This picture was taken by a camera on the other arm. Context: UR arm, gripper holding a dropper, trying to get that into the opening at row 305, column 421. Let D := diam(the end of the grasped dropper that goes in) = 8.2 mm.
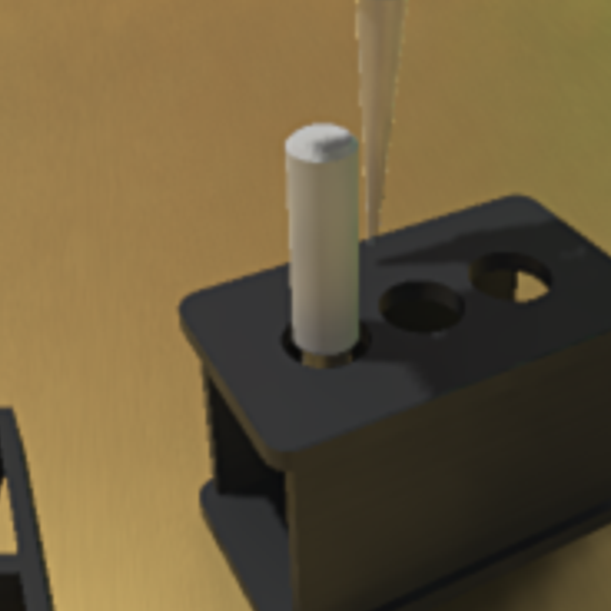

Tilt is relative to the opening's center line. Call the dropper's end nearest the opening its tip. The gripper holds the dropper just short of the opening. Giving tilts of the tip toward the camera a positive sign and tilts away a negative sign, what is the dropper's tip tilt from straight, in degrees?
+6°

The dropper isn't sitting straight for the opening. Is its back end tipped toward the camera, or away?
Away

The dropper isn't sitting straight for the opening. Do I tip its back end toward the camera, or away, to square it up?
Toward

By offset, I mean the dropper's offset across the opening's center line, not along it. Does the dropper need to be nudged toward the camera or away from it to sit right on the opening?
Toward it

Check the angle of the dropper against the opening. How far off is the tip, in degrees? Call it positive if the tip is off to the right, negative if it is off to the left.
-2°

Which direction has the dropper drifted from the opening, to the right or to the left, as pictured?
It has drifted to the left.

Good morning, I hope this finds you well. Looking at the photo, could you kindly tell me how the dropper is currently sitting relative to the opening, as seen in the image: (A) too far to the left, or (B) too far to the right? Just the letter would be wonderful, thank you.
A
